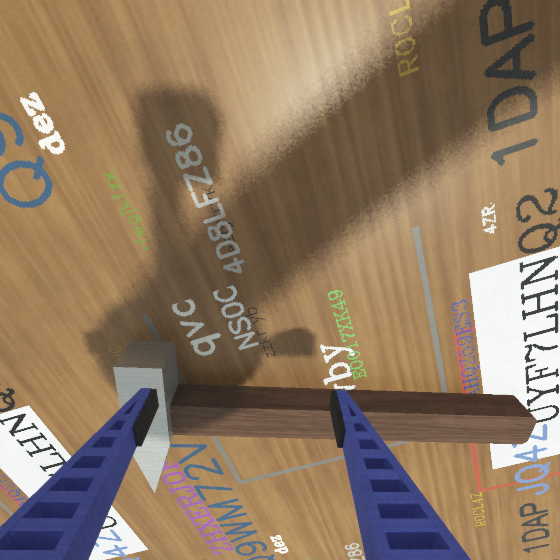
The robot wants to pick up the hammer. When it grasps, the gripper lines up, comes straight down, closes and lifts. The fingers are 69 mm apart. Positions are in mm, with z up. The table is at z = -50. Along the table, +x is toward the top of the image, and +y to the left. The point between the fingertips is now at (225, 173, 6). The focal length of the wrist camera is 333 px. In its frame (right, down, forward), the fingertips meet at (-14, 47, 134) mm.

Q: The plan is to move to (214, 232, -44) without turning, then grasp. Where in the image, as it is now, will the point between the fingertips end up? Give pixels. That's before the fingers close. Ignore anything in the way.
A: (145, 348)

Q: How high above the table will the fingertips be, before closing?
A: 6 mm

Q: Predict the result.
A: It's held firmly, and lifts cleanly.

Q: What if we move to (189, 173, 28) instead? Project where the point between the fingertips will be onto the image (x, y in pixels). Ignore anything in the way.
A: (243, 510)

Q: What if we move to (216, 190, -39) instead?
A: (219, 350)

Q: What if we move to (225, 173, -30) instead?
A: (250, 346)

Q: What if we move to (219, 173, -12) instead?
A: (248, 379)

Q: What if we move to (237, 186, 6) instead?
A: (209, 374)
